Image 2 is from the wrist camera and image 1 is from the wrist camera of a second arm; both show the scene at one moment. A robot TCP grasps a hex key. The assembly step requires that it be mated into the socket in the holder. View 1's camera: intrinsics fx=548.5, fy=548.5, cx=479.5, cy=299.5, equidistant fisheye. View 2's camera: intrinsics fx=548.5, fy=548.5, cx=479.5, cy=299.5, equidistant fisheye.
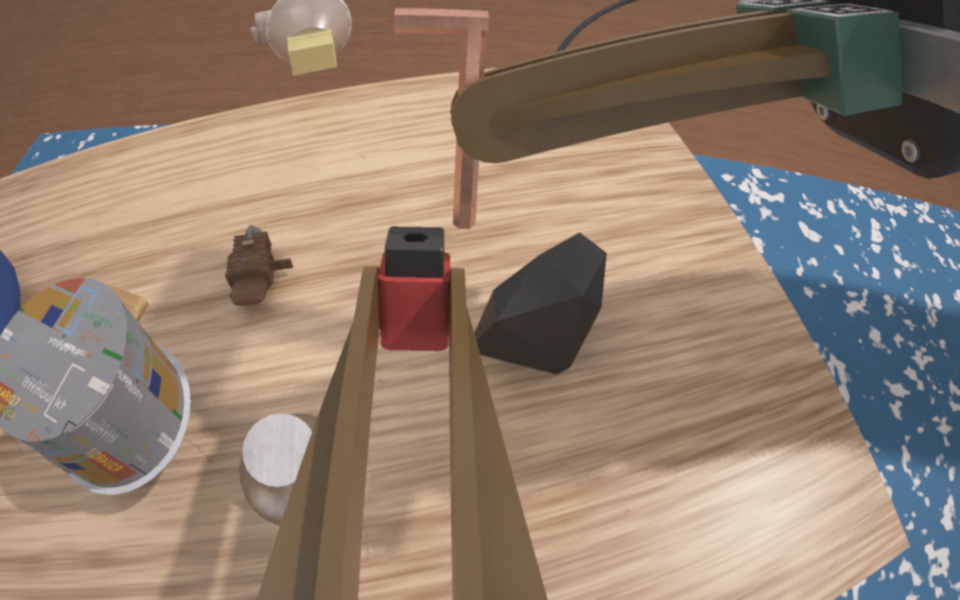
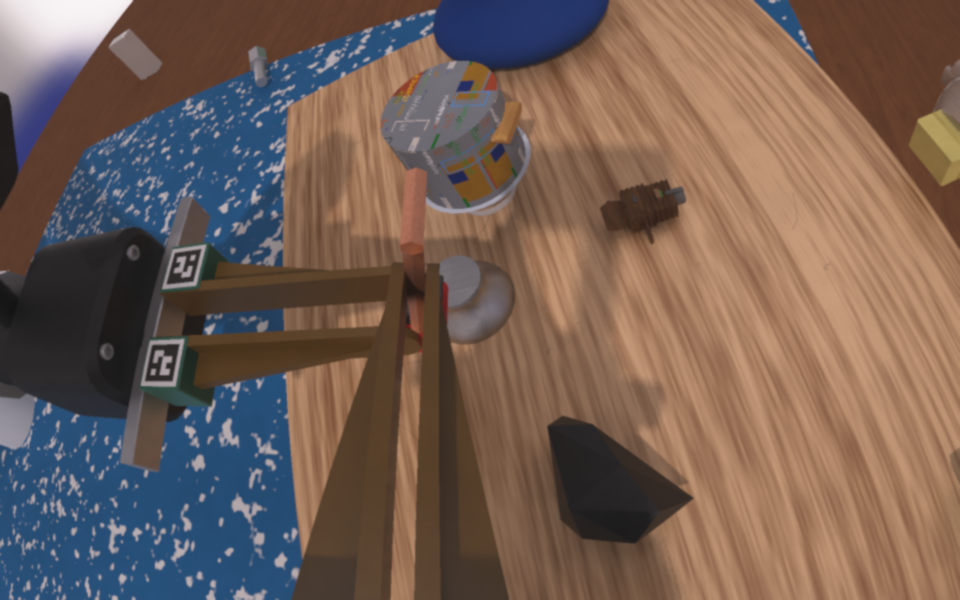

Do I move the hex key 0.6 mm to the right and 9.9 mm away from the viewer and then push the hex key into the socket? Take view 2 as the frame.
Yes. It's already straight, so go ahead.
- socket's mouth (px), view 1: (415, 236)
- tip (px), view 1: (463, 225)
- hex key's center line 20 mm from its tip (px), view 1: (468, 131)
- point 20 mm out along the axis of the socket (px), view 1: (416, 142)
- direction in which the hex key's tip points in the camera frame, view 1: [-0.06, 0.85, 0.53]
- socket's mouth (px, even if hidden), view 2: (421, 293)
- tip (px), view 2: (419, 325)
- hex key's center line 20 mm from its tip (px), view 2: (416, 289)
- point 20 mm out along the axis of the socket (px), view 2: (420, 255)
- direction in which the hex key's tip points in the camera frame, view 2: [-0.06, 0.43, 0.90]
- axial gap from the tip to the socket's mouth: 2.7 mm
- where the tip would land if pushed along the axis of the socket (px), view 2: (420, 329)
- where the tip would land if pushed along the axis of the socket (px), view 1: (463, 237)
